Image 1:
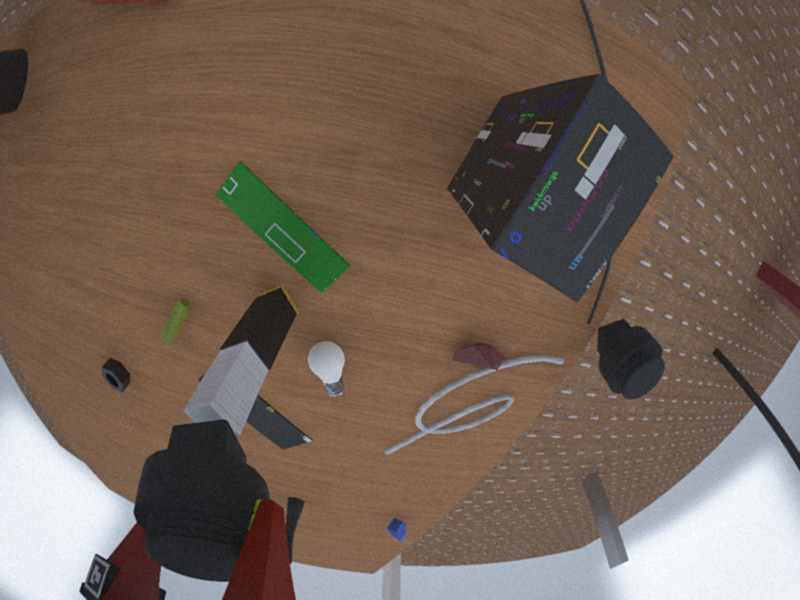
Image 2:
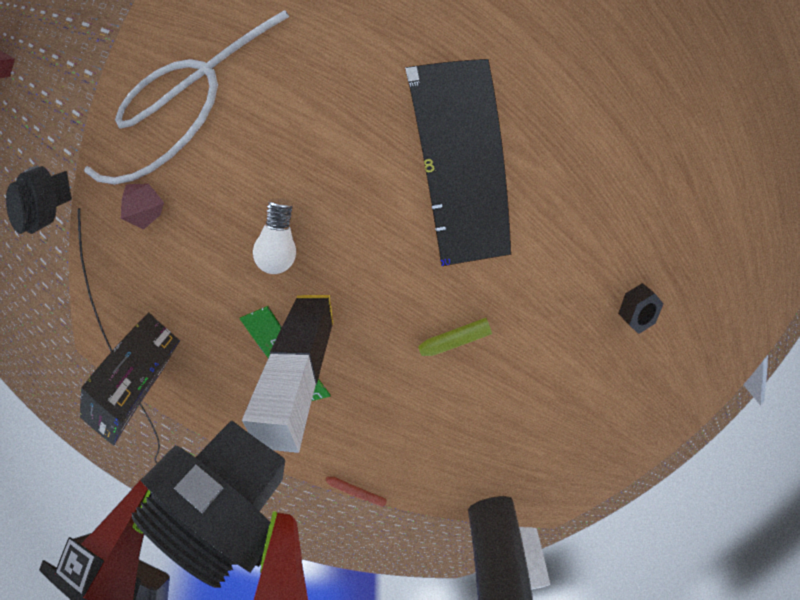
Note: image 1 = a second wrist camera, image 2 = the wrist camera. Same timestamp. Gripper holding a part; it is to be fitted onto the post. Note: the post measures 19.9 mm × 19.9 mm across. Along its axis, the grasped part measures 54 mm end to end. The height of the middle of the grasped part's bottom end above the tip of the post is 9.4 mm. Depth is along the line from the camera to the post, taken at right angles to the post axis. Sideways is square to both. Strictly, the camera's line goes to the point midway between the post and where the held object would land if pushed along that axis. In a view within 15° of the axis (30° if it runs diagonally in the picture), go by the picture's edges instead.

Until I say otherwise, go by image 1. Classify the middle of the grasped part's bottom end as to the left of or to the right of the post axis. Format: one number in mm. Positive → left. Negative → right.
-3
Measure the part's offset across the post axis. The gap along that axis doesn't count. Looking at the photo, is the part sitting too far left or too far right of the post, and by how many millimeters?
Too far right, 3 mm
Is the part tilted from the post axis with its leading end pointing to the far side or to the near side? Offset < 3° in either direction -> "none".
far side
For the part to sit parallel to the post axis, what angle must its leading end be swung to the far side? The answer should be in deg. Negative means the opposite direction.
-17
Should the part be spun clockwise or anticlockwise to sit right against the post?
anticlockwise
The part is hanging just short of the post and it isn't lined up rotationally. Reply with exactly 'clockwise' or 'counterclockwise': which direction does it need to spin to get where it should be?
counterclockwise
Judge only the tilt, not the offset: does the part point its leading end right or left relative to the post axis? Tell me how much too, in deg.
13° left
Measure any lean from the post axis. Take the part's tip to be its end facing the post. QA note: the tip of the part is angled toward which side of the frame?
Left
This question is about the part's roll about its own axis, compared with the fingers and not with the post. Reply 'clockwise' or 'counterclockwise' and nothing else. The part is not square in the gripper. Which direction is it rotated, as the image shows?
clockwise
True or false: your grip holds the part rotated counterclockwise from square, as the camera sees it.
False
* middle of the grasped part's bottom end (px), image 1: [210, 443]
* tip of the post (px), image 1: [210, 423]
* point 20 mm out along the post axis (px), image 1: [193, 460]
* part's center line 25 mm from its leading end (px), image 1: [205, 493]
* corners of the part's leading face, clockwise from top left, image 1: [170, 425], [227, 418], [247, 458], [196, 464]
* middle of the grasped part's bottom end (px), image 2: [257, 452]
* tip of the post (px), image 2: [271, 437]
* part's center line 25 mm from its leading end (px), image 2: [219, 498]
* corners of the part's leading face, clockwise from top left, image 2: [230, 418], [286, 458], [282, 481], [234, 446]
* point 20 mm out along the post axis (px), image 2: [258, 478]
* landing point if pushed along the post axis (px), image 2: [263, 433]
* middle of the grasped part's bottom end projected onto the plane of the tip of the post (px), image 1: [218, 426]
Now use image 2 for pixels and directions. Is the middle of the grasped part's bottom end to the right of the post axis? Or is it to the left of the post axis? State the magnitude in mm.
3 mm left
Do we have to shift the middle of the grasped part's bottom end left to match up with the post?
no
